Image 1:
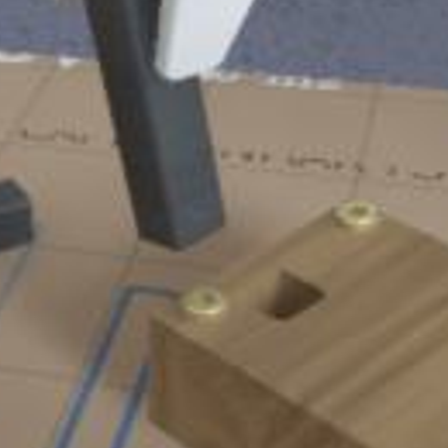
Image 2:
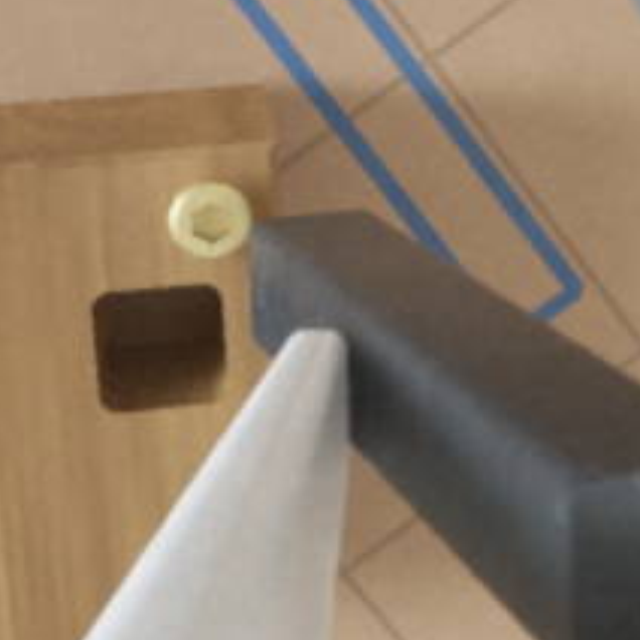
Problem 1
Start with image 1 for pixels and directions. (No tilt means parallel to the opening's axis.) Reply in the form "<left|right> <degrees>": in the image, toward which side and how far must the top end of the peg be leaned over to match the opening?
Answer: right 12
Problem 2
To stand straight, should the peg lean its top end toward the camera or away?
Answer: toward
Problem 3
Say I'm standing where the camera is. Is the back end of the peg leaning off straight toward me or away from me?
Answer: Away
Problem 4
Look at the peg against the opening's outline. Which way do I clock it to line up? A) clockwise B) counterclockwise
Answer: B
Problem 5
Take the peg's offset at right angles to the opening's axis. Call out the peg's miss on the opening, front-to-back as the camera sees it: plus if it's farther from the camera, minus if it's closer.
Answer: +2 mm
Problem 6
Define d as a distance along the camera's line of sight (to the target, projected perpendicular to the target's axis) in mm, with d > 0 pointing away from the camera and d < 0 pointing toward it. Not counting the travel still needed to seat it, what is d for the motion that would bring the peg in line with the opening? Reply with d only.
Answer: -2
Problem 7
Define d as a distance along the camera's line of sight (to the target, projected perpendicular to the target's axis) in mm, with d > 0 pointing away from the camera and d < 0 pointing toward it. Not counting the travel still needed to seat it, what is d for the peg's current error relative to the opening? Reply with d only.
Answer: 2
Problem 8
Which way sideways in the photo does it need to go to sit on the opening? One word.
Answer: right
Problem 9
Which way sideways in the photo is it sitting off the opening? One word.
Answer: left
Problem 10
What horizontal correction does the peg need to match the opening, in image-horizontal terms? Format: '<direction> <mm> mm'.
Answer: right 14 mm
